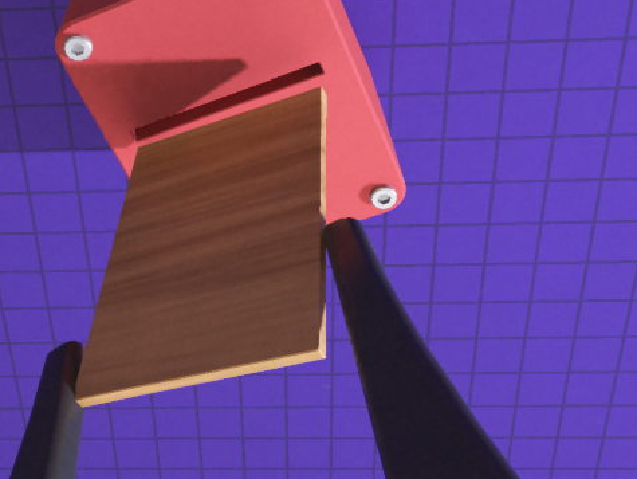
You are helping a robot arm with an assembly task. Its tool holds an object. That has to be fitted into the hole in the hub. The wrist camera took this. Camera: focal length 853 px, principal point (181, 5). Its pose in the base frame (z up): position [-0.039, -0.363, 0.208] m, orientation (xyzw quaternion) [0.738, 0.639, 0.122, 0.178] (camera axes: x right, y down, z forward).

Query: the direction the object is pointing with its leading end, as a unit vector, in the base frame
[-0.15, 0.12, -0.98]

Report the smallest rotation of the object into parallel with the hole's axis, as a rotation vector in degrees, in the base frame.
[-7, -8, 0]

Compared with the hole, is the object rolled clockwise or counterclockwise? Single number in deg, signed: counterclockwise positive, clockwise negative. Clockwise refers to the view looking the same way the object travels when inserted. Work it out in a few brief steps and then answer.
Across its leading end, its midline runs from (140, 150) to (323, 89)
Matched to the hole, that would run from (137, 144) to (327, 95)
So it's rolled about 4° counterclockwise
Answer: 4

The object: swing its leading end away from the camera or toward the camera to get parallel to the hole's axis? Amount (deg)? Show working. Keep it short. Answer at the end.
If it were straight, the object would be seen about 33° from end-on
It's seen about 42° from end-on
Its rear end leans 42 - 33 = 9° away from the camera, so its leading end points toward the camera
Answer: Away, 9 degrees

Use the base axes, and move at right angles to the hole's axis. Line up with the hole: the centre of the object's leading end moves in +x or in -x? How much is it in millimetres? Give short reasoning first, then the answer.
Move right ≈ -0.7 mm, along [0.13, 0.99, 0.00]
Move away from the camera ≈ -0.9 mm, along [0.99, -0.13, 0.00]
x: -0.7 × 0.13 + -0.9 × 0.99 = -1.0 mm
Answer: -x, 1.0 mm

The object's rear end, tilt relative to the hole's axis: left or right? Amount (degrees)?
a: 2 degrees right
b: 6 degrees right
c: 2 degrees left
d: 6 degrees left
d
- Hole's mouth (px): (224, 103)
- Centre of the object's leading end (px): (228, 121)
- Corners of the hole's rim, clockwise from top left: (130, 131), (318, 62), (323, 73), (135, 141)
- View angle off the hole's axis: 31 degrees
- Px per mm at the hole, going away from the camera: 4.0
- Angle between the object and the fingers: 16 degrees
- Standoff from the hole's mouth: 5.8 mm
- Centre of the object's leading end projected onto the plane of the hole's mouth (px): (228, 106)
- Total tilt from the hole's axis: 11 degrees
